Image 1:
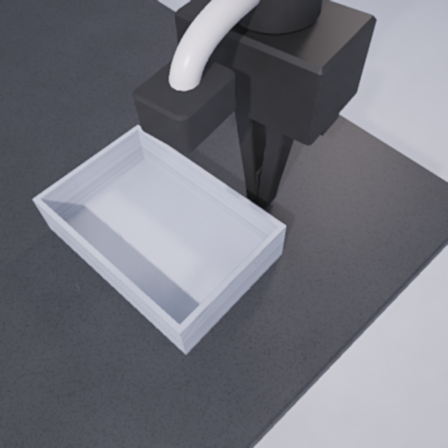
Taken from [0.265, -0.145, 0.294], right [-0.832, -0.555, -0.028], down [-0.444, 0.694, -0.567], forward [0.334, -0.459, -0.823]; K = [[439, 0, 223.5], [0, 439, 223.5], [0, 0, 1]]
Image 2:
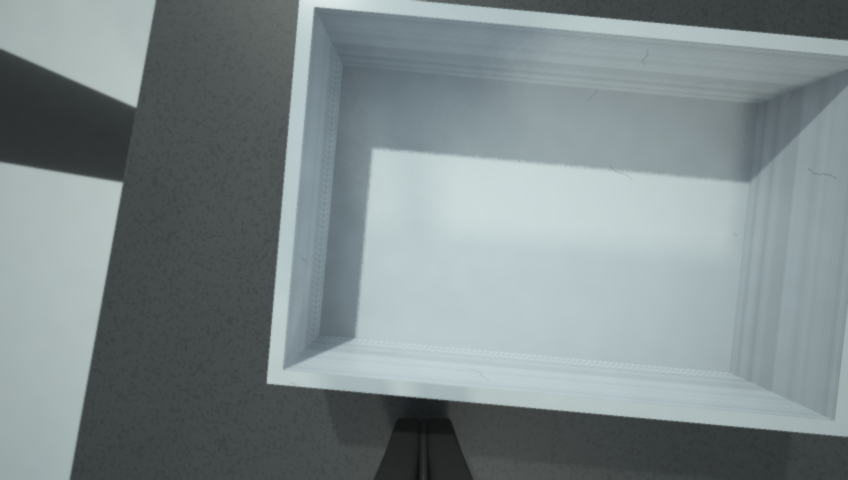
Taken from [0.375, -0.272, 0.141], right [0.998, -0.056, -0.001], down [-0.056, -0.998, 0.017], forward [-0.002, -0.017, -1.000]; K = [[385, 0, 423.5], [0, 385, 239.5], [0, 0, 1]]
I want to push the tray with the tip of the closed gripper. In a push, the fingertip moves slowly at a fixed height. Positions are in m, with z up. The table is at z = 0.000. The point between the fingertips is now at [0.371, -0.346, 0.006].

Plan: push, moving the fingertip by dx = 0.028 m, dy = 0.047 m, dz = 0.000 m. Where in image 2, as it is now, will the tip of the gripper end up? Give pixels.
[494, 304]

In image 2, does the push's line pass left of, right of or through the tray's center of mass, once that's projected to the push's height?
Through it

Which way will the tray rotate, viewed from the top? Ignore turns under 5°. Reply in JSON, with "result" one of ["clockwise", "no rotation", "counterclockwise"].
{"result": "no rotation"}

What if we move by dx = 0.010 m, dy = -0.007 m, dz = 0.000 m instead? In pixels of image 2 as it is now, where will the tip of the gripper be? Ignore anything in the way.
[453, 459]

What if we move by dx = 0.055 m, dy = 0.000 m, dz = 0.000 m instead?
[578, 432]

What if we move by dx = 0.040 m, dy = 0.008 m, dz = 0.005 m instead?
[538, 420]
